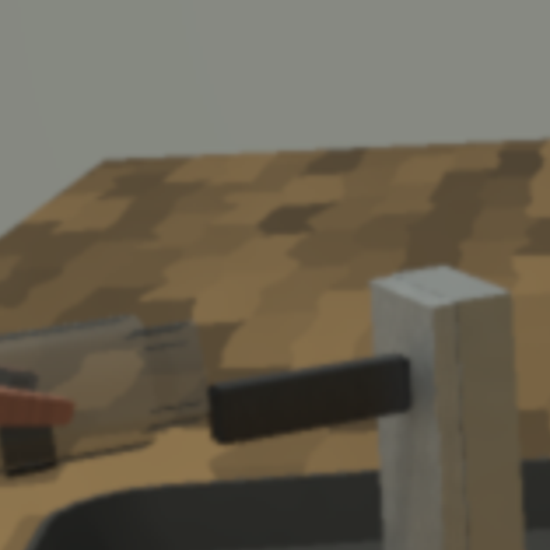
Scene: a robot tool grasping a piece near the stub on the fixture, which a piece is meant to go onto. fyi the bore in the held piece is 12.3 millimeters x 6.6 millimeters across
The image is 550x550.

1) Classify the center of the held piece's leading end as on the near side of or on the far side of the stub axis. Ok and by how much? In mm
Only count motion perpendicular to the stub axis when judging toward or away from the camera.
Can't tell exactly from this view: probably between 4.0 mm to the far side and 14.0 mm to the far side. I'd look again from closer, or from another side.

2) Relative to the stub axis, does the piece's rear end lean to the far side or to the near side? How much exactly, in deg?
0°

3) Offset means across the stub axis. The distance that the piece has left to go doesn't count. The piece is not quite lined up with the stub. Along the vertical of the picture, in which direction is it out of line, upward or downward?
Upward

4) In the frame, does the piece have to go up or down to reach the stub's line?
It has to go down in the frame.

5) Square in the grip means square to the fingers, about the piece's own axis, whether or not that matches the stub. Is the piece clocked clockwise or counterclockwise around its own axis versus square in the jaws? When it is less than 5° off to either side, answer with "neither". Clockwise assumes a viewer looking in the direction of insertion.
counterclockwise

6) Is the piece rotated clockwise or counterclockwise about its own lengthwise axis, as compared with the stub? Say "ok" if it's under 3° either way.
counterclockwise

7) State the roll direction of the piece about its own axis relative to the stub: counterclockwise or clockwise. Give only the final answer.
counterclockwise

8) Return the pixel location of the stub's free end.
(210, 415)

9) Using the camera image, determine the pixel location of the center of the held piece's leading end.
(195, 372)

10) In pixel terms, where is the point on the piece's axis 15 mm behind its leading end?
(121, 384)

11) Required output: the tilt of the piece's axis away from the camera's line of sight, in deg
73

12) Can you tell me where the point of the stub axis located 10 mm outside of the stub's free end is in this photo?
(161, 424)

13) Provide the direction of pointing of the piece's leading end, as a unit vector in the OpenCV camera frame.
[0.86, -0.07, 0.50]

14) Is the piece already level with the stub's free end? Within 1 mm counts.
yes

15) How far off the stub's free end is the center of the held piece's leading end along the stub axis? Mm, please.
0.2 mm

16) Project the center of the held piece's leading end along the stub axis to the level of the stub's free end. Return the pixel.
(196, 372)

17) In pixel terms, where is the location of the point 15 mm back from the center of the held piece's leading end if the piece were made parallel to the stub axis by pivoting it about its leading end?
(121, 384)
